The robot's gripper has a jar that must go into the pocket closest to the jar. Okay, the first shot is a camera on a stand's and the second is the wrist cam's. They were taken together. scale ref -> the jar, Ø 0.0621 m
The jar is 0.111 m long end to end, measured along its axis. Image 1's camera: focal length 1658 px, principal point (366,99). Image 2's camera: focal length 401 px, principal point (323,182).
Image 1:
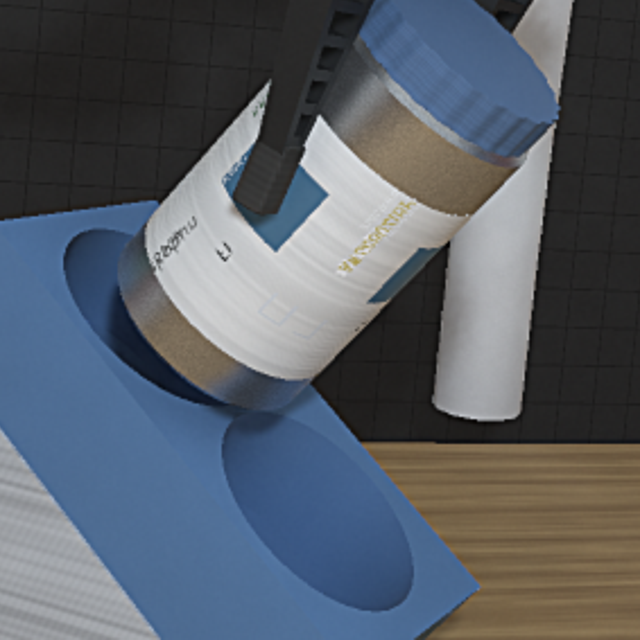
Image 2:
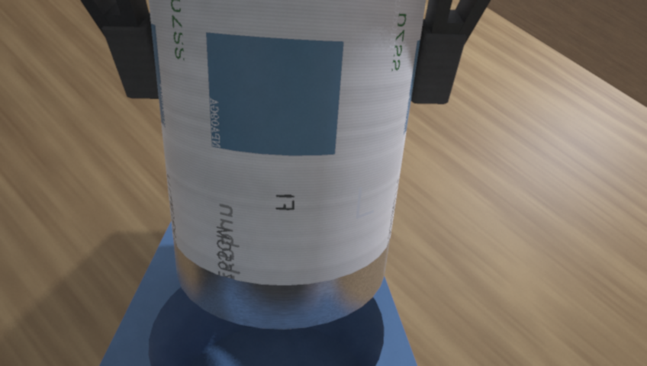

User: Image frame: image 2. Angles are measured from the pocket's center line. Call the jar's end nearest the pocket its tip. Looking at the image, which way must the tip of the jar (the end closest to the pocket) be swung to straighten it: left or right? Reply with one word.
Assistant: right
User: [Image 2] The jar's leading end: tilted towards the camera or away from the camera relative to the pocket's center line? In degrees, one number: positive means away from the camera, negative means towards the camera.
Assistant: -1
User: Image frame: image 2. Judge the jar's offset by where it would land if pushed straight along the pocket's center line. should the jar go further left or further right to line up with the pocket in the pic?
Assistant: further left
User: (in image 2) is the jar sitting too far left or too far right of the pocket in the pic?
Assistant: too far right
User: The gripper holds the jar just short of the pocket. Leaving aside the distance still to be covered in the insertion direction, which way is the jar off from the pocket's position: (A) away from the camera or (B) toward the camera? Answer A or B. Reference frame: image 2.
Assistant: A
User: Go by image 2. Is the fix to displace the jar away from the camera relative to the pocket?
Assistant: No
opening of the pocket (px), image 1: (161,314)
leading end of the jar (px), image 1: (206,324)
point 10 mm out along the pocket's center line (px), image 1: (183,290)
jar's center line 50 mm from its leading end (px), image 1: (320,202)
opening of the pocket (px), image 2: (270,318)
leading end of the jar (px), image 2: (283,260)
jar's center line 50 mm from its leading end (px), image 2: (287,98)
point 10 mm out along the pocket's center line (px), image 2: (269,291)
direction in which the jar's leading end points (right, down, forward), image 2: [-0.06, 0.91, 0.40]
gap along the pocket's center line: 11 mm
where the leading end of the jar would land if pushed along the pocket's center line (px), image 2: (283,289)
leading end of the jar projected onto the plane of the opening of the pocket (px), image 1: (182,351)
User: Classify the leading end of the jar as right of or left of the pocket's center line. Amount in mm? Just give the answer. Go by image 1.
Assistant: right, 11 mm
